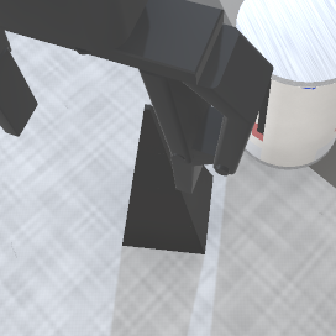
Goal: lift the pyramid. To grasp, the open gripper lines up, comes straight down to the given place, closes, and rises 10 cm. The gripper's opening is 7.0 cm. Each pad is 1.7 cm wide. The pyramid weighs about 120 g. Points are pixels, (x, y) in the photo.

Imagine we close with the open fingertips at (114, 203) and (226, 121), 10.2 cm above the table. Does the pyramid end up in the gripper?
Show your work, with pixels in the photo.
Way in: clear.
The fingers overlap it by 1.3 cm from their tips.
They meet a corner or a slope.
That's too steep for friction to hold.
Answer: No.
